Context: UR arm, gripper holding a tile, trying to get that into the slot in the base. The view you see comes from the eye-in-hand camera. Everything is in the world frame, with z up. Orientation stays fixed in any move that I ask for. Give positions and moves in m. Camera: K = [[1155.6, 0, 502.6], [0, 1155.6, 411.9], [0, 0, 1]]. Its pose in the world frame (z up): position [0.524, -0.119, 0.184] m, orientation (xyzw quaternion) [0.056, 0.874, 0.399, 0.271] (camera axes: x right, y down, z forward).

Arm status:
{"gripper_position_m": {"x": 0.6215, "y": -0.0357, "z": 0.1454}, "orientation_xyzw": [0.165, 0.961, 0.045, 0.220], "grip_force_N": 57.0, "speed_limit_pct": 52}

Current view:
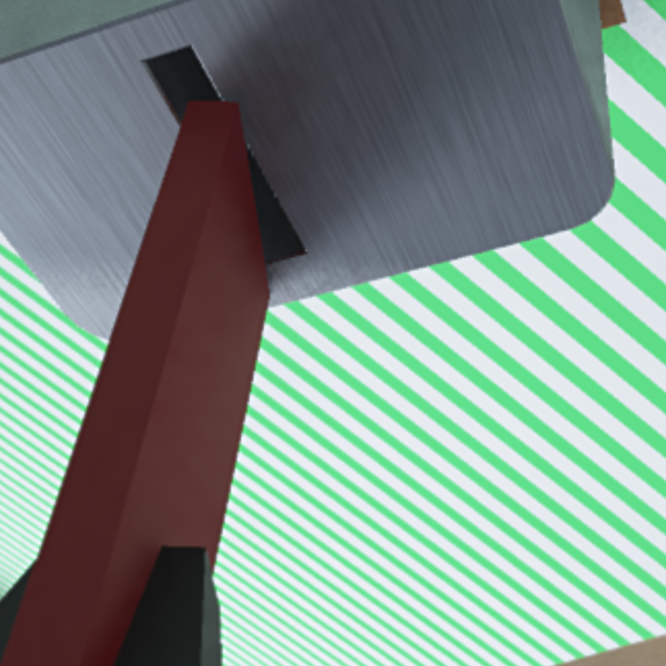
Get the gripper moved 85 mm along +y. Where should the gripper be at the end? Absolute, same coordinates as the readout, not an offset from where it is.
{"x": 0.6215, "y": 0.0493, "z": 0.1454}
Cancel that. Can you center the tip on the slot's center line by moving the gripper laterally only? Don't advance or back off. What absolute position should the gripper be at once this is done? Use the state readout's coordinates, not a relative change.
{"x": 0.6192, "y": -0.0419, "z": 0.1443}
